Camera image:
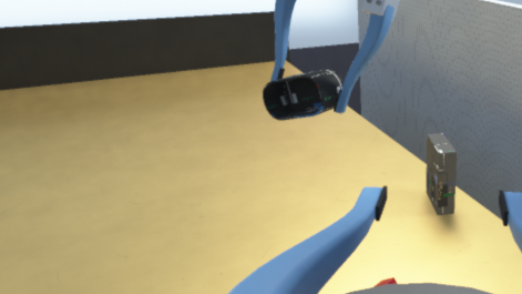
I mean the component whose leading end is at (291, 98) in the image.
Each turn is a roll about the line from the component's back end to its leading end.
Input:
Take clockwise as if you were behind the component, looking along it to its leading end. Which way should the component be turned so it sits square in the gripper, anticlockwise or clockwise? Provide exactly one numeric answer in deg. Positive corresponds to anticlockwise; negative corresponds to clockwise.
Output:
24
